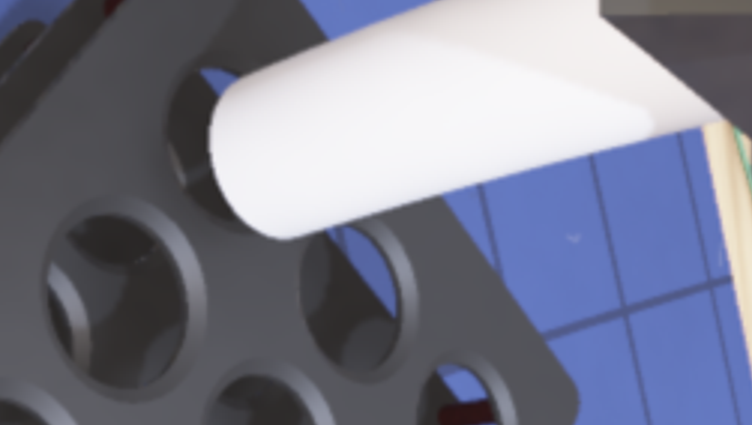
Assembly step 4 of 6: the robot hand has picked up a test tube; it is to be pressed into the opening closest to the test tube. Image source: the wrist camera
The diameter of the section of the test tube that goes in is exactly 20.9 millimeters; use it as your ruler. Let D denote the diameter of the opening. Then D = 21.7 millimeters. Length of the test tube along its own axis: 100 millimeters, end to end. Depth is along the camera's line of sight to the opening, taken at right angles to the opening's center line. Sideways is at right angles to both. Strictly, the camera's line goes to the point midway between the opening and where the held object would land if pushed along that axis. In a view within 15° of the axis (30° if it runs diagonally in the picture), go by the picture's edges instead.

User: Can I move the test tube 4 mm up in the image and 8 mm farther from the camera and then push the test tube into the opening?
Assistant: Yes. It's already straight, so go ahead.
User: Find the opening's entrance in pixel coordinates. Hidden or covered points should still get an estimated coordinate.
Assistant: (236, 141)
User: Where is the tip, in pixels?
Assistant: (269, 157)
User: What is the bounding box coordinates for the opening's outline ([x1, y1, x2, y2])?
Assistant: [173, 63, 294, 219]
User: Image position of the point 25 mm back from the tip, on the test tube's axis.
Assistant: (427, 101)
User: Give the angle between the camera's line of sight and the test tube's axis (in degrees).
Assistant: 47
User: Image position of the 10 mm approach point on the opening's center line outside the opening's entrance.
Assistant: (290, 119)
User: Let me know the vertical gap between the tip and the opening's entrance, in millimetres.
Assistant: 12
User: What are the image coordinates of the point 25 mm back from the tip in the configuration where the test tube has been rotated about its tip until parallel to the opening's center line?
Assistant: (427, 101)
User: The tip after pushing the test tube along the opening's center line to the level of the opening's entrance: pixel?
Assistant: (204, 182)
